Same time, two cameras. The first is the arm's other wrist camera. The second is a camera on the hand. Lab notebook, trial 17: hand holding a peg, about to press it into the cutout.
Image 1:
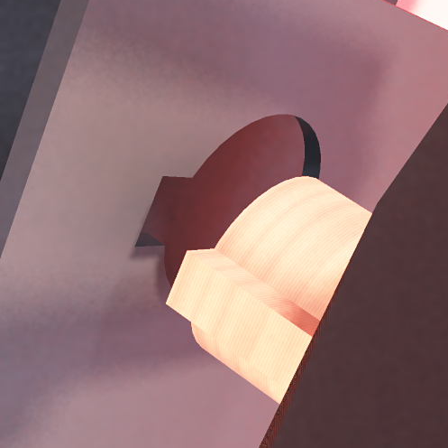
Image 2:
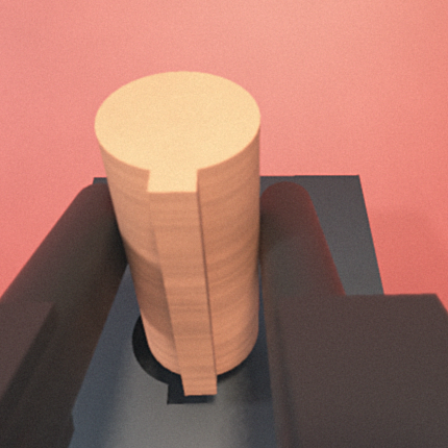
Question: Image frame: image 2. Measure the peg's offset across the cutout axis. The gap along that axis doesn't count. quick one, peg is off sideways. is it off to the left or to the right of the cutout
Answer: to the right
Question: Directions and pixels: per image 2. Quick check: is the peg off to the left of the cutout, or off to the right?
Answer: It's off to the right.
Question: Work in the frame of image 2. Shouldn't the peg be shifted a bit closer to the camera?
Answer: No
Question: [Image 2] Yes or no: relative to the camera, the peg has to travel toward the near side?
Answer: No
